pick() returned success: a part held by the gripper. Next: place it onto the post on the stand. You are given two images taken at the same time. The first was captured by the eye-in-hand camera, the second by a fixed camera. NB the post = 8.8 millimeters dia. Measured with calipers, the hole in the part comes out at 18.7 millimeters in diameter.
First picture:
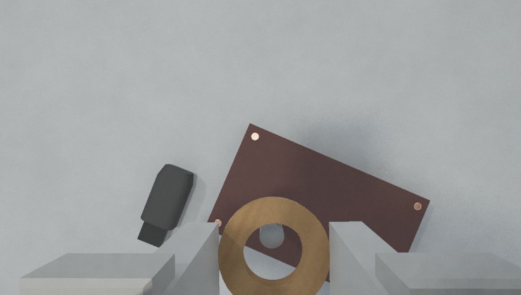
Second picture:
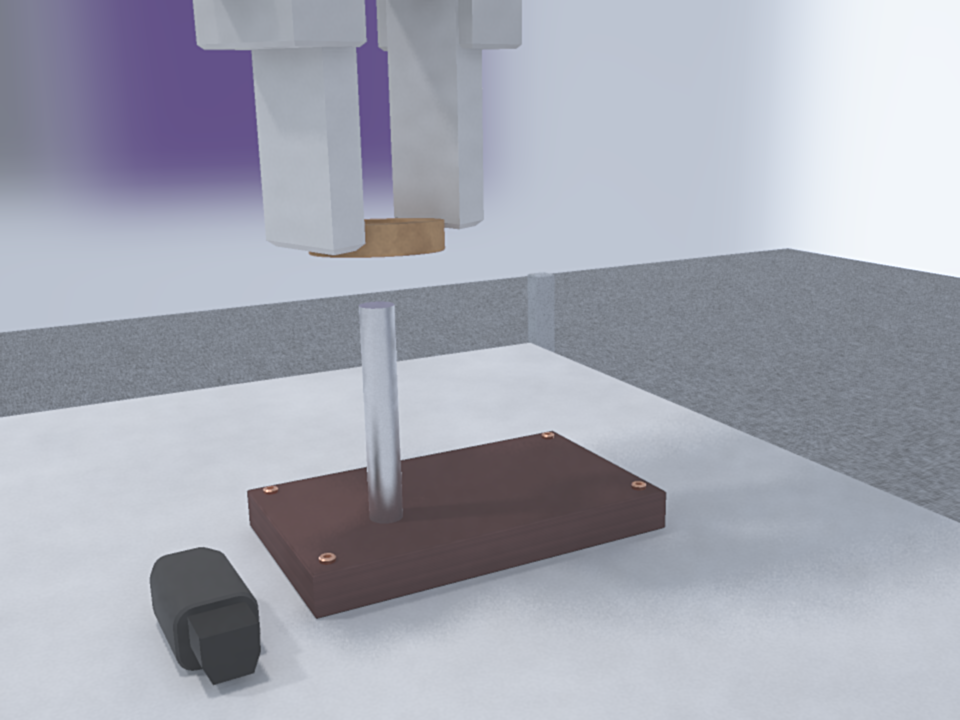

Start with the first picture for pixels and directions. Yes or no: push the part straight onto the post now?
No. Tilt the part's rear end 3° left and 3° down in the image, pivoting on its leading end. Then guide it straight on.
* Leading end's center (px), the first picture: (272, 249)
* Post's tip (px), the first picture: (271, 236)
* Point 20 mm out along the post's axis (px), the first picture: (273, 252)
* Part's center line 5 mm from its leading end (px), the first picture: (274, 253)
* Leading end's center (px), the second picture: (377, 251)
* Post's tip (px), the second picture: (376, 305)
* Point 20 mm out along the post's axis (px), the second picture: (372, 224)
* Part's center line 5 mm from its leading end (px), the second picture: (376, 231)
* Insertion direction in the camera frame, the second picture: [0.02, 0.97, 0.26]
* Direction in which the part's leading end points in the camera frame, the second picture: [0.03, 0.98, 0.19]
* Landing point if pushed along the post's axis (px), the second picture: (379, 305)
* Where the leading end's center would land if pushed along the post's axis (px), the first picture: (272, 238)

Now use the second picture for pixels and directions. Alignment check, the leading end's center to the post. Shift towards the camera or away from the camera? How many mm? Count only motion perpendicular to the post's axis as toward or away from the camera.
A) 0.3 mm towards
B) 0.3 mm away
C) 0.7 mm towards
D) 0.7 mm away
D

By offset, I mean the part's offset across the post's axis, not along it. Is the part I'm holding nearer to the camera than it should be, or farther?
It's nearer than it should be.
